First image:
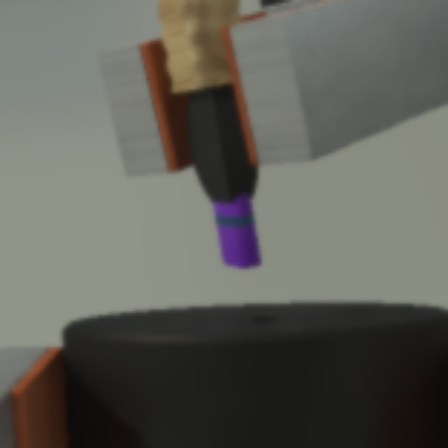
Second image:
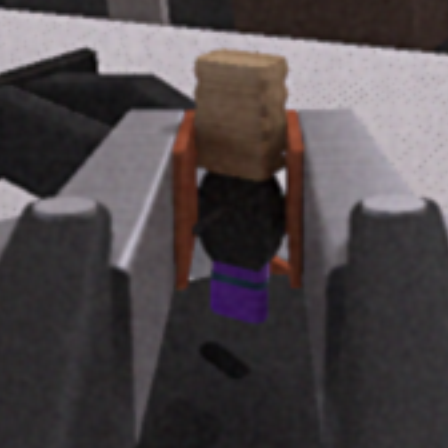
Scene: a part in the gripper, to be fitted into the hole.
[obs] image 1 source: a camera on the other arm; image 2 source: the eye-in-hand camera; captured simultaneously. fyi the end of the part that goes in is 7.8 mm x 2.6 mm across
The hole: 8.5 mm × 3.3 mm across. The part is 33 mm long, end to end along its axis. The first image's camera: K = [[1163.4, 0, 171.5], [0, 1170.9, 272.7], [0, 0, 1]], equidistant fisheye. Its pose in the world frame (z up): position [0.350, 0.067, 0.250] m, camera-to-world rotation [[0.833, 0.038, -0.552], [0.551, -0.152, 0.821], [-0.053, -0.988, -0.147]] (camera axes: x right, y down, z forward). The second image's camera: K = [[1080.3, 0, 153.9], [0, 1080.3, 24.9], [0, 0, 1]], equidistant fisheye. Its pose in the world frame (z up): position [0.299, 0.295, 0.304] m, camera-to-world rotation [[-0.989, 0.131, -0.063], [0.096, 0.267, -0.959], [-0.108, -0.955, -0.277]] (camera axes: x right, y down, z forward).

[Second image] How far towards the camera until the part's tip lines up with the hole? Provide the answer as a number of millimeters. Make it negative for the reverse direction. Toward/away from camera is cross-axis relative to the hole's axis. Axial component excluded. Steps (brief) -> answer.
The second image: leading end at (239,314), hole at (223,359)
The first image: leading end at (242,264), hole at (266,318)
Let g be the gap along the axis, d the offset away from the second image's camera, and s the offset to the right in the second image
s ≈ 2.1 mm
In the second image it looks 5.7 mm out along the axis: 0.77 g + 0.64 d - 0.01 s = 5.7
In the first image it looks 6.1 mm out along the axis: 1.0 g - 0.06 d + 0.05 s = 6.1
Solving: g = 6.1 mm, d = 1.6 mm
Final answer: 1.6

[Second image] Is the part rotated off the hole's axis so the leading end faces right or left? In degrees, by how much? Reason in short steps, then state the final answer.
Leading end at (239,314)
30 mm back along its center line: (241,85)
If it were straight, that would be at (235,101)
The difference has a component of 6.1 px right
At about 8.66 px/mm, that's 6.1 / 8.66 = 0.7 mm
Its tail end leans asin(0.7 / 30) = 1° that way, so its leading end points left
Final answer: Left, 1°

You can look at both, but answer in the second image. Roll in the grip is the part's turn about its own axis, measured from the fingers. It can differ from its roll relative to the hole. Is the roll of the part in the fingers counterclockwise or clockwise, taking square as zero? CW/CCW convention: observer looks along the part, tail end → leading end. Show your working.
Across its leading end, its midline runs from (213,307) to (266,321)
Square in the fingers, that would run from (208,314) to (269,314)
So it's rolled about 29° clockwise
Final answer: Clockwise

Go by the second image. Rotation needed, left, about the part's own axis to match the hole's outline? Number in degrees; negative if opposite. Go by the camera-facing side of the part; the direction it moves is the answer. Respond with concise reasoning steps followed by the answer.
Across its leading end, its midline runs from (213,307) to (266,321)
Matched to the hole, that would run from (220,303) to (258,325)
So it's rolled about 22° right
Final answer: 22

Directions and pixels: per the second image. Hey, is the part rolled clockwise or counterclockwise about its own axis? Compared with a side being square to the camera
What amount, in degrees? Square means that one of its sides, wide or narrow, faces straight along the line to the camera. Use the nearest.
Clockwise, 29°

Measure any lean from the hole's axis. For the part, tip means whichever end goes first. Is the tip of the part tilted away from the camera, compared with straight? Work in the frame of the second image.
No

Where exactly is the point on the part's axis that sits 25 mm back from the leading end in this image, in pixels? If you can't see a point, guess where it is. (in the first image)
(204,42)

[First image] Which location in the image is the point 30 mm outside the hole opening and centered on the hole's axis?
(256,50)

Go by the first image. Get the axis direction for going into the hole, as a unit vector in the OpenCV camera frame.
[0.04, 1.00, 0.04]

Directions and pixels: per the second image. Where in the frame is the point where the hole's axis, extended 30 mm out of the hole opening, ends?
(219,156)

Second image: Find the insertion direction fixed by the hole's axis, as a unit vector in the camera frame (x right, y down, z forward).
[0.05, 0.93, 0.37]

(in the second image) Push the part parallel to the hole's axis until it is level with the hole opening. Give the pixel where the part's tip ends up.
(239,351)

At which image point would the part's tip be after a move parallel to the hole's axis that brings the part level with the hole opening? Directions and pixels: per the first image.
(244,319)

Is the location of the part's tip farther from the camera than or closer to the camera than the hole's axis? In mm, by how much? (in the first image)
Farther, 0.1 mm
